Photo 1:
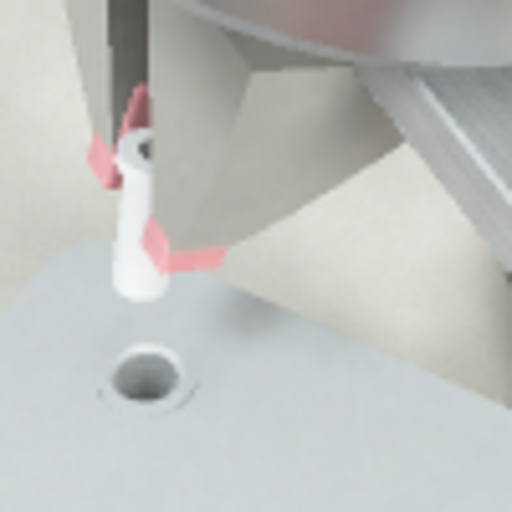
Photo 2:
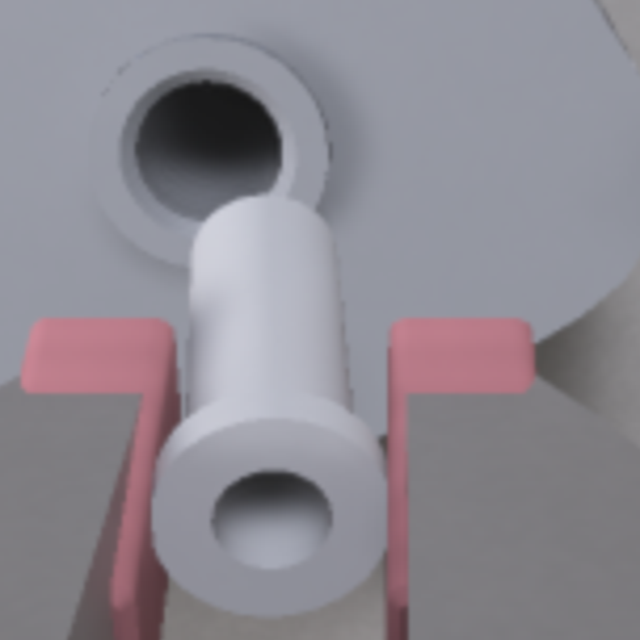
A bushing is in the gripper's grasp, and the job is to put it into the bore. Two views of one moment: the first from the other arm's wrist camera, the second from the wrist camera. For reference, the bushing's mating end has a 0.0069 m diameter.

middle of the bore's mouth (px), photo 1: x=146, y=373
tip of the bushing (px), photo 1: x=139, y=281
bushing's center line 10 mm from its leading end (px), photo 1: x=148, y=219
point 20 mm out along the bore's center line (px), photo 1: x=138, y=272
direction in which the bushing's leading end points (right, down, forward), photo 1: [-0.22, 0.71, 0.67]
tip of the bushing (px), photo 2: x=264, y=259
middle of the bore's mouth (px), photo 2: x=207, y=155
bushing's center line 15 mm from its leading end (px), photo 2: x=269, y=439
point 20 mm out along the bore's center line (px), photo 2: x=164, y=269
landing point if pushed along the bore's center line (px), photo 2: x=281, y=185
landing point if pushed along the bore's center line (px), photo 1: x=144, y=347
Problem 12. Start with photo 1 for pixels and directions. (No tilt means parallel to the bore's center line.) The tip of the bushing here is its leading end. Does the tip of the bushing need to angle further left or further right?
Further right
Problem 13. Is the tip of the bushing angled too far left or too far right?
Too far left
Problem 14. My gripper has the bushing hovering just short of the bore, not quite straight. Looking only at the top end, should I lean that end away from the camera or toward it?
Toward the camera.
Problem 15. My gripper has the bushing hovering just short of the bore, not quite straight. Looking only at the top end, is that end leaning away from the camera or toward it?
Away from the camera.
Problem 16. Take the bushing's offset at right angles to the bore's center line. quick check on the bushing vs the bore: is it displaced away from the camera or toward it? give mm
away from the camera, 4 mm
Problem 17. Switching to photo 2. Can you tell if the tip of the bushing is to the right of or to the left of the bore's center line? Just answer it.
right
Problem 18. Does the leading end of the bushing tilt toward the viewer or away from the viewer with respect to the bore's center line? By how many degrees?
10.1° toward
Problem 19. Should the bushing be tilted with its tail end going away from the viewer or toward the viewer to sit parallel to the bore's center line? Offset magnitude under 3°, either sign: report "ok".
toward
